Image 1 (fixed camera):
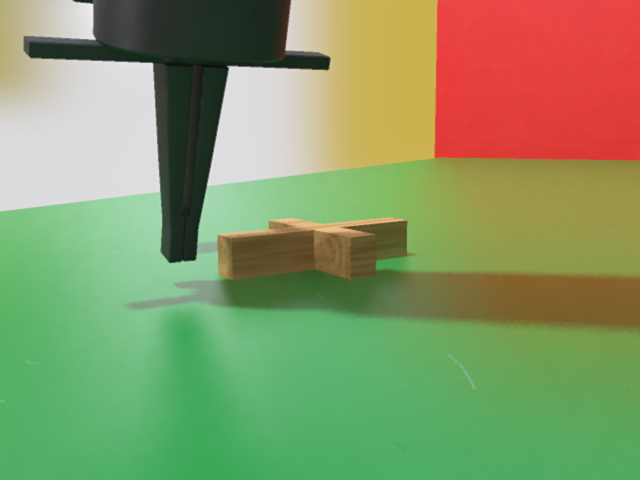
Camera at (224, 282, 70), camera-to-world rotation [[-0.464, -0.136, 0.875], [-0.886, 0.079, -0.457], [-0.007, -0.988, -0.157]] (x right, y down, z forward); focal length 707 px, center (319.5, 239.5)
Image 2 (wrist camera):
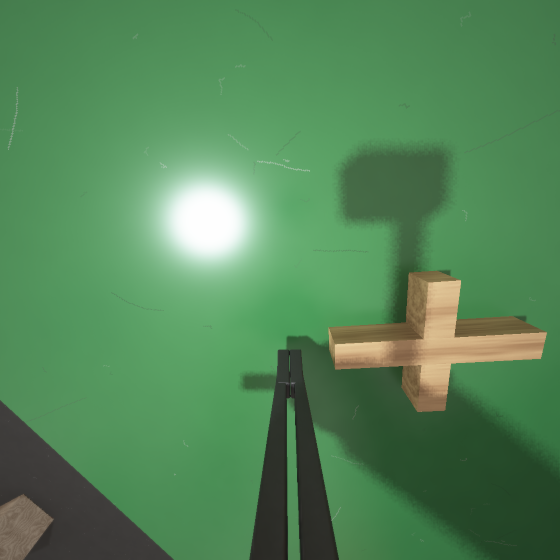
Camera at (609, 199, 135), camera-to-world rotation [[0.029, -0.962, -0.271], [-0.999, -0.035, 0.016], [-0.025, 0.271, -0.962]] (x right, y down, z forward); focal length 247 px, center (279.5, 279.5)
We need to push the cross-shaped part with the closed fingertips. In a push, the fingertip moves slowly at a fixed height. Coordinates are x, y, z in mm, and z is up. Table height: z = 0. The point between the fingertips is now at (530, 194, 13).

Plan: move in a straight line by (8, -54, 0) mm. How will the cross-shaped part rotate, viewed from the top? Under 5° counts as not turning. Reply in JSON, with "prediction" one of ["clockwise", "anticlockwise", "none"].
{"prediction": "none"}

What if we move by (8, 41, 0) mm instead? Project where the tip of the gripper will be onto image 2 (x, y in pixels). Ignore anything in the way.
(215, 340)

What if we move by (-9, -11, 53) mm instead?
(320, 462)

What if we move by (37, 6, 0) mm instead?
(281, 293)

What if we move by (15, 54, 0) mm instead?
(192, 329)

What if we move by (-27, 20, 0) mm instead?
(253, 395)
